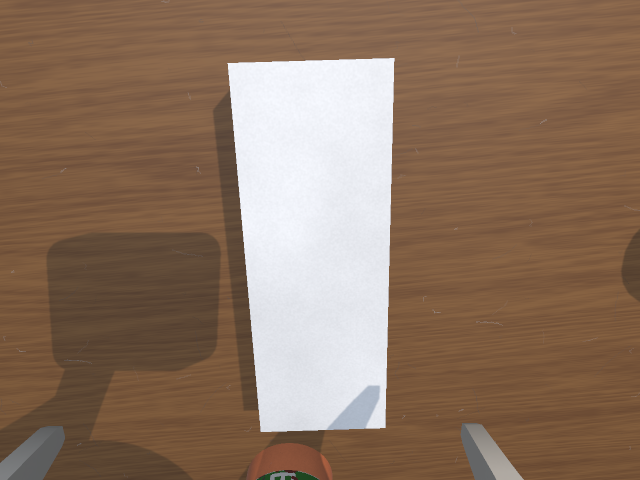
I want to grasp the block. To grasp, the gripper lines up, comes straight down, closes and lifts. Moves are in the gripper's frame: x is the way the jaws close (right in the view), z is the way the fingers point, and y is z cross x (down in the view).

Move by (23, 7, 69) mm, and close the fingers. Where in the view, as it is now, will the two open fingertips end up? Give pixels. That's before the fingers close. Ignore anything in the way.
(228, 312) and (460, 311)

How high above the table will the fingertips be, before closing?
9 mm

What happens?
It's held firmly, and lifts cleanly.

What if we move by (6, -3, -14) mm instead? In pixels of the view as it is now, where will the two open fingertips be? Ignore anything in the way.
(49, 472) and (516, 468)

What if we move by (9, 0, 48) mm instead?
(171, 323) and (442, 322)

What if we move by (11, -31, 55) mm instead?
(175, 225) and (451, 224)

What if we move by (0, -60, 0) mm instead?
(0, 160) and (496, 160)

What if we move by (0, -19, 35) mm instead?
(118, 288) and (429, 287)

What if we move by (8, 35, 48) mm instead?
(179, 411) and (429, 409)
